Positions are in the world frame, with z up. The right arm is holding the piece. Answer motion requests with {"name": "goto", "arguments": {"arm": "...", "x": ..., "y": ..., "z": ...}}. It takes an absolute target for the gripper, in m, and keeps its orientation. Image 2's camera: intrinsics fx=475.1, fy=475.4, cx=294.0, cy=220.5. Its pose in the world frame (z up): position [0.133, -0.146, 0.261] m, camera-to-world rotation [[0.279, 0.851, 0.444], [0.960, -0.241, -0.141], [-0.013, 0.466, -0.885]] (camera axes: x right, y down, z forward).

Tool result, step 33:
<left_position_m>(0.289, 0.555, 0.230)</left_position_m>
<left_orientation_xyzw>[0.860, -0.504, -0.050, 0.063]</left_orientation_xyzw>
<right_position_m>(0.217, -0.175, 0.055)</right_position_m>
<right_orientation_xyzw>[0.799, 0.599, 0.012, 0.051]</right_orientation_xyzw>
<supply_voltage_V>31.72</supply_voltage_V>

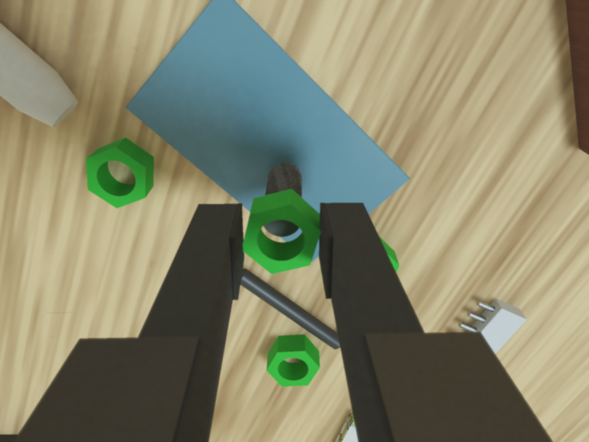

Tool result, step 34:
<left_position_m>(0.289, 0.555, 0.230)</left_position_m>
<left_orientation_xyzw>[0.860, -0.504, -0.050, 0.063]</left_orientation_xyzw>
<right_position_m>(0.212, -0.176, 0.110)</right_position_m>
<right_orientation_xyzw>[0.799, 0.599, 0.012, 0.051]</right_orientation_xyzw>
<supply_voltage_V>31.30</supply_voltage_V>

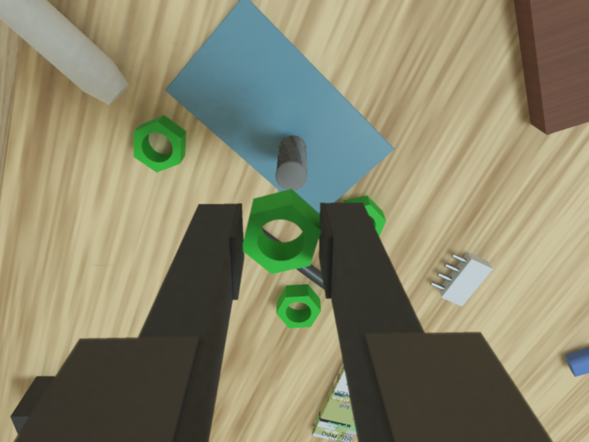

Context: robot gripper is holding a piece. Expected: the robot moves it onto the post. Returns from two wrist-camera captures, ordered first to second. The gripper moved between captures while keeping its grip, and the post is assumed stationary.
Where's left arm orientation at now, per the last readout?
[0.860, -0.504, -0.050, 0.063]
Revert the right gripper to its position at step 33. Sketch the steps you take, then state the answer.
Now at (0.212, -0.176, 0.110)
Move by (0.005, 0.001, -0.055)
x: 0.212 + 0.005 = 0.217
y: -0.176 + 0.001 = -0.175
z: 0.110 - 0.055 = 0.055
Answer: {"name": "goto", "arguments": {"arm": "right", "x": 0.217, "y": -0.175, "z": 0.055}}
